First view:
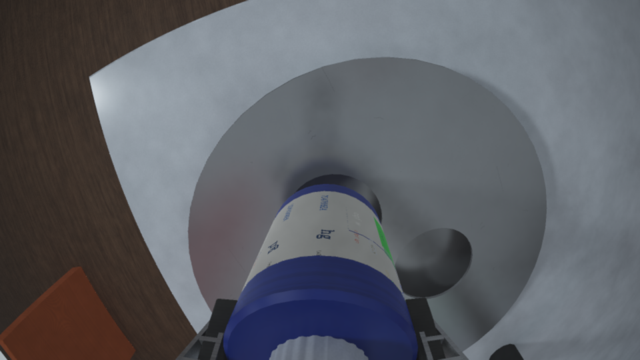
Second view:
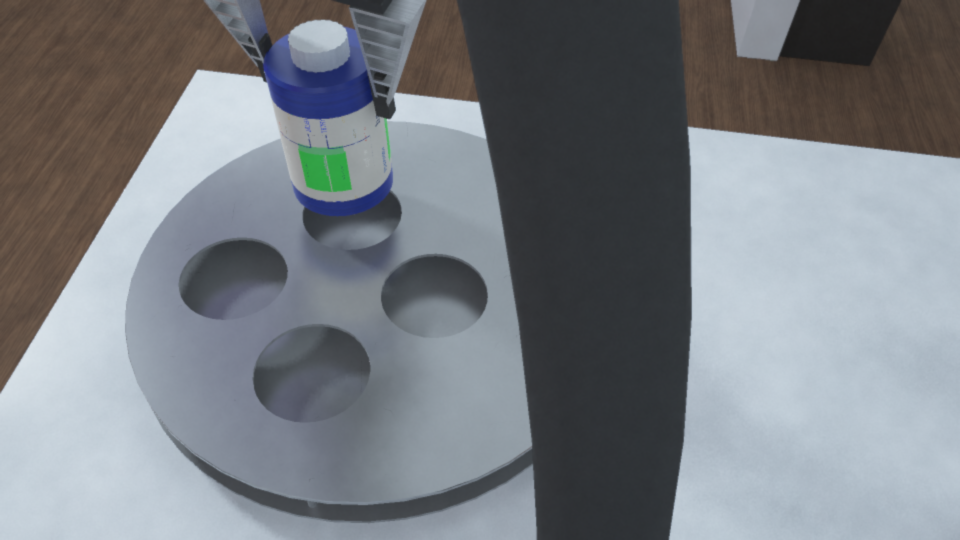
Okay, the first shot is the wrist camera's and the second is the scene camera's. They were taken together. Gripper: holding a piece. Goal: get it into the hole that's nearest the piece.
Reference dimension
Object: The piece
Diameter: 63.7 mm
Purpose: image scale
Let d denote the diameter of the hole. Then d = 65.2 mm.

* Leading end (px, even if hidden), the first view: (327, 234)
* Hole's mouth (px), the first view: (333, 221)
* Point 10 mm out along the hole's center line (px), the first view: (334, 227)
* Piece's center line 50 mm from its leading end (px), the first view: (324, 285)
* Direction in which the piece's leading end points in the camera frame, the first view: [0.05, -0.29, 0.96]
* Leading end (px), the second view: (343, 183)
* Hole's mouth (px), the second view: (352, 212)
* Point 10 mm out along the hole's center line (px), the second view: (351, 202)
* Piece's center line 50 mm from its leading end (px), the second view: (332, 121)
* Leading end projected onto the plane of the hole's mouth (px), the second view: (347, 208)
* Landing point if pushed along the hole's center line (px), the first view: (326, 218)
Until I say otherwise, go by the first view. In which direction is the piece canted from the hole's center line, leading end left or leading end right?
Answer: Right
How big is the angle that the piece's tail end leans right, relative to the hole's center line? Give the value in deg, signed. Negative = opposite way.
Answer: -2
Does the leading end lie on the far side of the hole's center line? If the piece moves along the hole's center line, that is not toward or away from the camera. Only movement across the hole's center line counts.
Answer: No
